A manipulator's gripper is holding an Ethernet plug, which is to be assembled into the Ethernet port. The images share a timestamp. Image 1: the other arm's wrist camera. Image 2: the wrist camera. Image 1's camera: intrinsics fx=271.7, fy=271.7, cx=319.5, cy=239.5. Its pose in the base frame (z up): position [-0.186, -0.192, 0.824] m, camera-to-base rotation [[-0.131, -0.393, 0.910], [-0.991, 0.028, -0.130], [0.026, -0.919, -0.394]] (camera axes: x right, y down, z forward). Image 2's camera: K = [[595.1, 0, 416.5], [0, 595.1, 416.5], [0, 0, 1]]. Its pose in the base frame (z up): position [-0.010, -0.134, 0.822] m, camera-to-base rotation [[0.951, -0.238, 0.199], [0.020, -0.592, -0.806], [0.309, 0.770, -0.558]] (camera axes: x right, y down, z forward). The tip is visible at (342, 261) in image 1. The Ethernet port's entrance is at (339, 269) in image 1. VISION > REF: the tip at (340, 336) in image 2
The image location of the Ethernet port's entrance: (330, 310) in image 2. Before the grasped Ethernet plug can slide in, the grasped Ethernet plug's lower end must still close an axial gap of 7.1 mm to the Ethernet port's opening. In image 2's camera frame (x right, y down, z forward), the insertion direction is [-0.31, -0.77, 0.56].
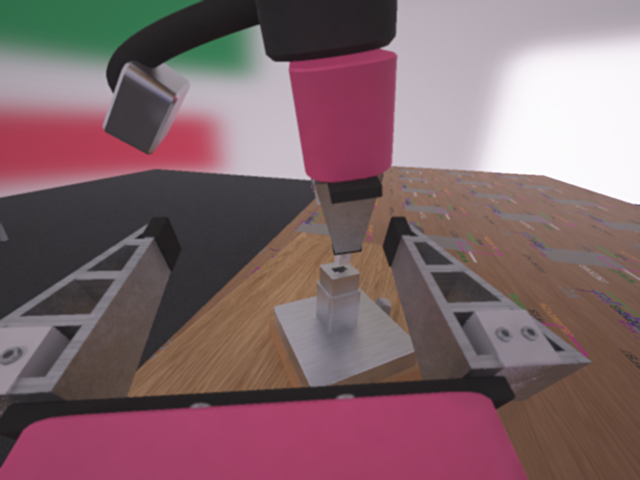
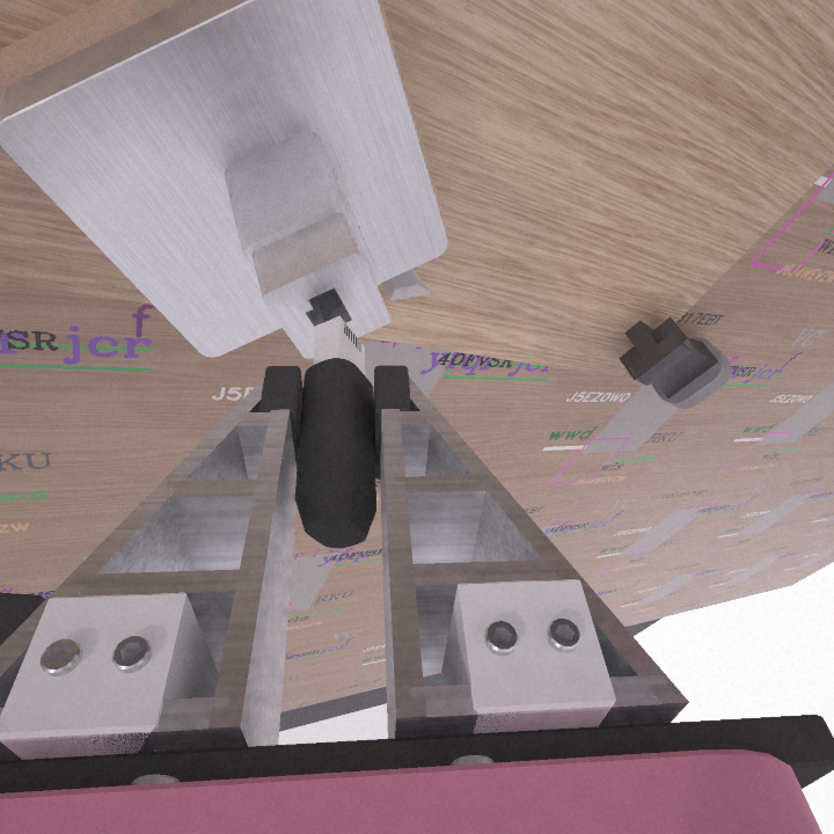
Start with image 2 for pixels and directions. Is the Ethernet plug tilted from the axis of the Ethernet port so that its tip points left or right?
right

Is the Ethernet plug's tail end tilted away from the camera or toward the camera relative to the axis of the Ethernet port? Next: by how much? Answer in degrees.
5° toward

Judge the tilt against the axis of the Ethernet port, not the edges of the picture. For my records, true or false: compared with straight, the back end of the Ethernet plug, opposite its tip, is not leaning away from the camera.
True

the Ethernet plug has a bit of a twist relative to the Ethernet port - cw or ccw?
ccw

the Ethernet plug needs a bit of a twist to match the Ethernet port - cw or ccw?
cw

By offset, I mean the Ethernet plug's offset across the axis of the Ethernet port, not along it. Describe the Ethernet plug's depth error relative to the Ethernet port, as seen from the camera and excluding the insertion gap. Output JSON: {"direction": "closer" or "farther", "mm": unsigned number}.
{"direction": "farther", "mm": 2.3}

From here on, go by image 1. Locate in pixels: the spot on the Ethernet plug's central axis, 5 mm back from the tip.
(342, 256)

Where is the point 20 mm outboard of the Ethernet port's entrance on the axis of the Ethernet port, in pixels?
(340, 246)

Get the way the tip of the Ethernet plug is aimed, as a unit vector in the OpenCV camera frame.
[-0.01, 0.79, 0.61]

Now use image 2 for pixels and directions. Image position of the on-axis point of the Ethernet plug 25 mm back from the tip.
(338, 416)

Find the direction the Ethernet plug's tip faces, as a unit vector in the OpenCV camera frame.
[-0.06, -0.78, 0.63]

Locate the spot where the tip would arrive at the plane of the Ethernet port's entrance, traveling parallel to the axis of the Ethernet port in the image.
(334, 316)

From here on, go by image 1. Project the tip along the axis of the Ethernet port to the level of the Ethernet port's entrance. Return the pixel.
(341, 268)
